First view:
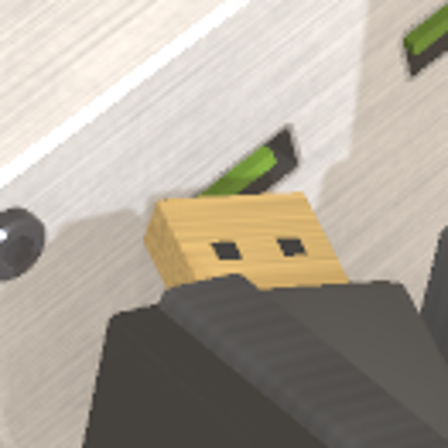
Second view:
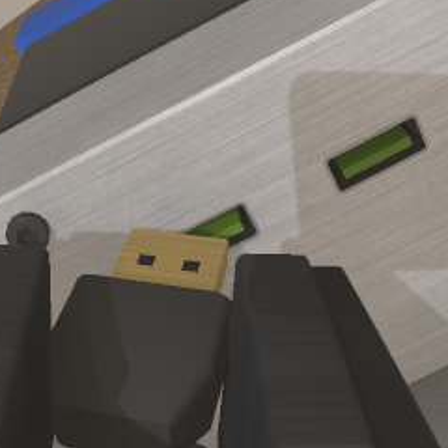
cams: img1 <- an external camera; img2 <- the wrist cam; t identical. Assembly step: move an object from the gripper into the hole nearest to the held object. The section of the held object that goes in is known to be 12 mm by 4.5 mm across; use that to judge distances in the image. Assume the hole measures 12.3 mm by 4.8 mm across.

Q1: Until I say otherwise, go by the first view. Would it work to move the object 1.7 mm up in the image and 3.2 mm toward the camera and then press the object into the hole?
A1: Not yet. That move goes the wrong way. Tilt the object's back end 18.9 degrees up in the image and 6.8 degrees away from the camera, pivoting on its leading end. Turn it 26.5 degrees counterclockwise, as seen from its back end. Move the object 1.7 mm up in the image and 3.2 mm away from the camera. Then slide it straight in.

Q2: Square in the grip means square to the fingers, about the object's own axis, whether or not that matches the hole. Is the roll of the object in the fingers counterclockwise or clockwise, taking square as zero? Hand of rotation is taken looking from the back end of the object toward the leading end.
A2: counterclockwise

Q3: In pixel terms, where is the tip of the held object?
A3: [222, 214]

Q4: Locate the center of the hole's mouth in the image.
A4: [231, 193]

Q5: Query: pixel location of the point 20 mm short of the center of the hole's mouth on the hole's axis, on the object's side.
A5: [410, 339]

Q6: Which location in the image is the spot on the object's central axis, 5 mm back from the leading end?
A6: [247, 263]

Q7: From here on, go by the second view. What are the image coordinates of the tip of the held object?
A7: [180, 246]

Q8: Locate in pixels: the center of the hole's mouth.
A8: [206, 240]

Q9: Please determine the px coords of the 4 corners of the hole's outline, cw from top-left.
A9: [154, 247], [242, 203], [258, 233], [171, 275]

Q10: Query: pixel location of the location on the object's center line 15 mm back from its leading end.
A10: [148, 334]

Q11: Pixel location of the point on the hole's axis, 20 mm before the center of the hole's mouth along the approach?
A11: [226, 335]

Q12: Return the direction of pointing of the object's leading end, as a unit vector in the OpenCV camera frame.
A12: [0.28, -0.55, 0.78]

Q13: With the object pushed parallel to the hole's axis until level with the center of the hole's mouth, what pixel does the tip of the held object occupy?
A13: [178, 235]

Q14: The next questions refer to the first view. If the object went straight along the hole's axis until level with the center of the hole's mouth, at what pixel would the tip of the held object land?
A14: [198, 194]
